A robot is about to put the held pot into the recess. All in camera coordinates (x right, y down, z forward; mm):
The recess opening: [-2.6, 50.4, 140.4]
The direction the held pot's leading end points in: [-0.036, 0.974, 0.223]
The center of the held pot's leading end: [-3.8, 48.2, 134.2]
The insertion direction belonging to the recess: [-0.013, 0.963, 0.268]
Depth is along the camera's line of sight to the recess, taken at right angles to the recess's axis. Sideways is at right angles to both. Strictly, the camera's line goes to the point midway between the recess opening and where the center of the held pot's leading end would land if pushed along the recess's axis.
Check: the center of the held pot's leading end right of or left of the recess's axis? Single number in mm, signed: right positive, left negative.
-1
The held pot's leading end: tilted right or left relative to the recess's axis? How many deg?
left, 1°
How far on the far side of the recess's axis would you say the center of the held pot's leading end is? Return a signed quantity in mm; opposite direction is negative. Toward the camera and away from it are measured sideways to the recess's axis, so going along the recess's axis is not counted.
-5
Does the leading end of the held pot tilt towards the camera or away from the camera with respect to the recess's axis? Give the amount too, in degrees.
towards, 3°
